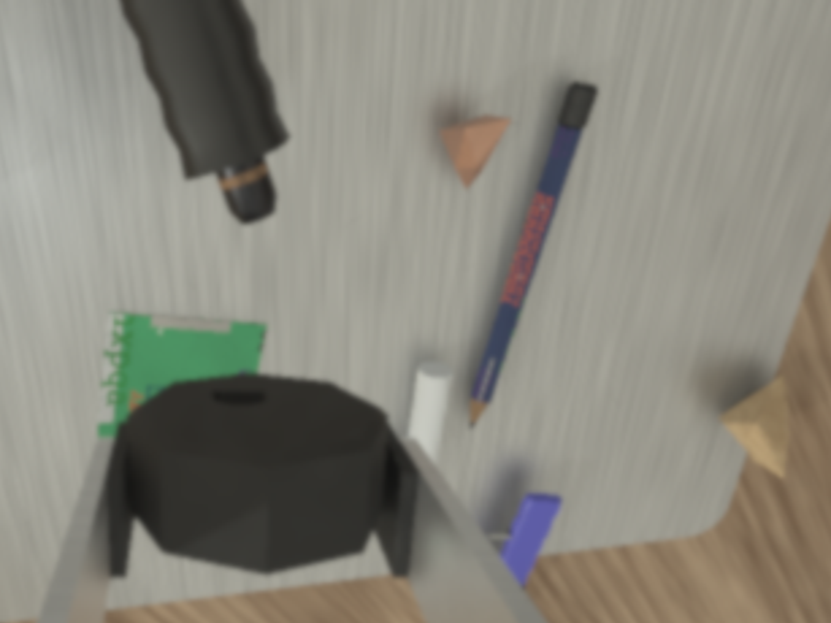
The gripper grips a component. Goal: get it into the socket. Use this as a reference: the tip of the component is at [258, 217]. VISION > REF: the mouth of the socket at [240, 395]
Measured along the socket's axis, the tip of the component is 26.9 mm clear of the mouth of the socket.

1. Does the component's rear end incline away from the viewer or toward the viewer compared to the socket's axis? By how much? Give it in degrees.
8° toward
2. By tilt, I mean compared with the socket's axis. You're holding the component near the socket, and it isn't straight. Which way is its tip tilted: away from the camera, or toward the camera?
away
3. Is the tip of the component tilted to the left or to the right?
The tip is tilted to the right.
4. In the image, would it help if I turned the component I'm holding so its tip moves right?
No
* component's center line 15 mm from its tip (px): [223, 116]
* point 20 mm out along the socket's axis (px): [242, 265]
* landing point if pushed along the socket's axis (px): [254, 394]
